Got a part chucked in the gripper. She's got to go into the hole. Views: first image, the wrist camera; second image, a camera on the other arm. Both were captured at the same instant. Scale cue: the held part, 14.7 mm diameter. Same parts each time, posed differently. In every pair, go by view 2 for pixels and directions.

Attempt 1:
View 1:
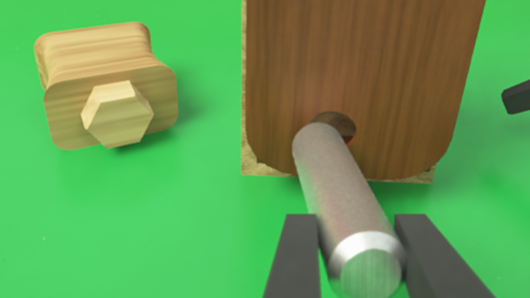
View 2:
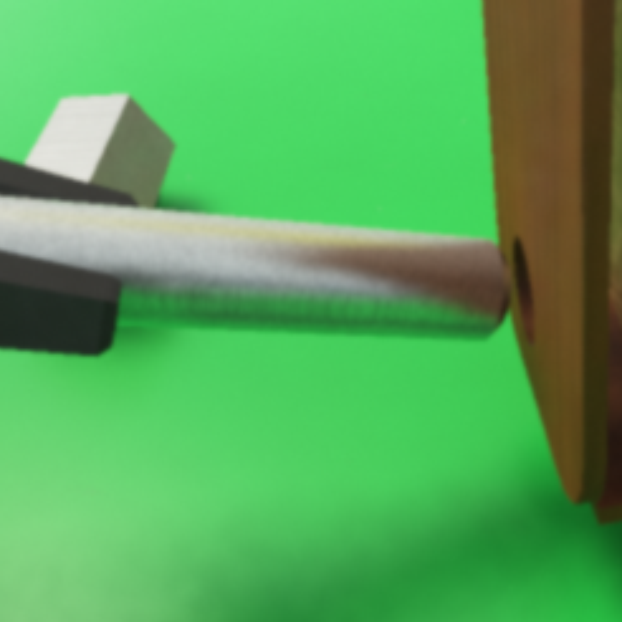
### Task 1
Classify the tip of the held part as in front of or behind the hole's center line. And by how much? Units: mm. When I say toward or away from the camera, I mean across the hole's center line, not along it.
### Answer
Behind, 4 mm

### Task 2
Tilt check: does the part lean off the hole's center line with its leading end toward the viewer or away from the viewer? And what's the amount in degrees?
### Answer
Away, 15°
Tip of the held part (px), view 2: [497, 291]
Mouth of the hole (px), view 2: [524, 291]

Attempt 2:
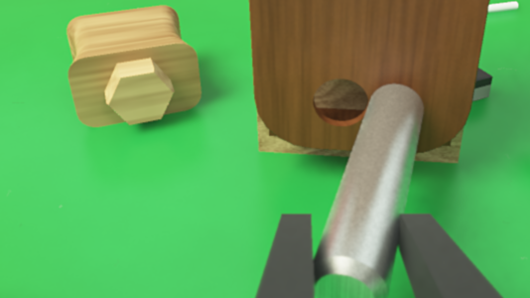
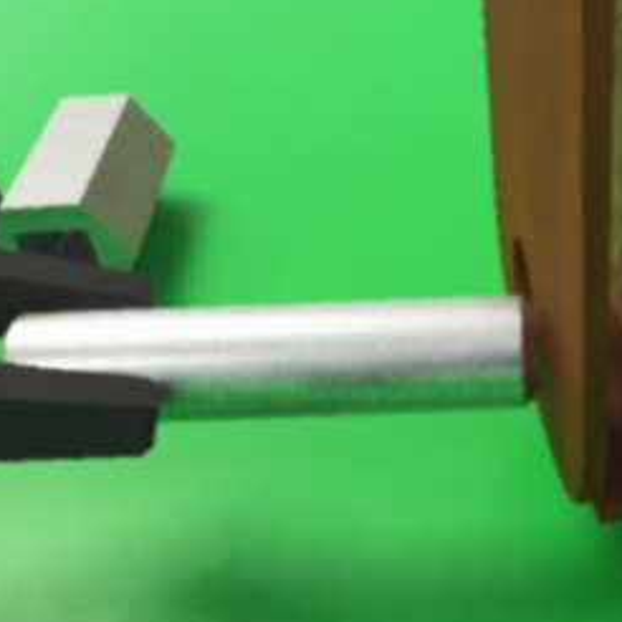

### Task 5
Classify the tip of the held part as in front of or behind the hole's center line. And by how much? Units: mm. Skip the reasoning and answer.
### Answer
In front, 13 mm

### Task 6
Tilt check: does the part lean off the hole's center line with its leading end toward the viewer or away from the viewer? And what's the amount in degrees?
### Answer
Toward, 9°
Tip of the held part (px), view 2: [538, 351]
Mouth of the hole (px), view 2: [524, 291]
